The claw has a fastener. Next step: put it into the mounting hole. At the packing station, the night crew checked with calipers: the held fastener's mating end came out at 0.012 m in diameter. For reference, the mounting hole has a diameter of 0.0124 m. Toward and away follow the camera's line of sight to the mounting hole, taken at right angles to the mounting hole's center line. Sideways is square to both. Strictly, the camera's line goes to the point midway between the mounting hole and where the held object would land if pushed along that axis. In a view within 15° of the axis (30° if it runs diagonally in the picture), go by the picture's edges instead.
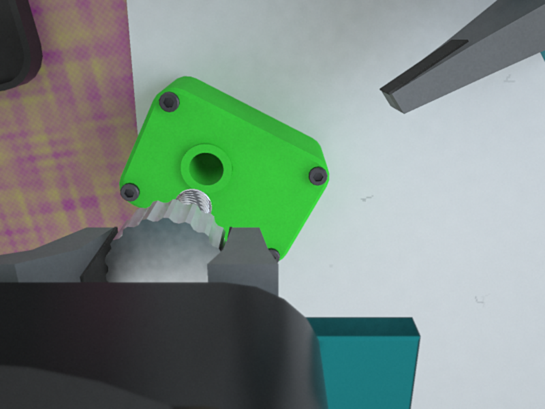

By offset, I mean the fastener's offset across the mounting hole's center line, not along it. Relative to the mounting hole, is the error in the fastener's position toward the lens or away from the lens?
Away from the lens
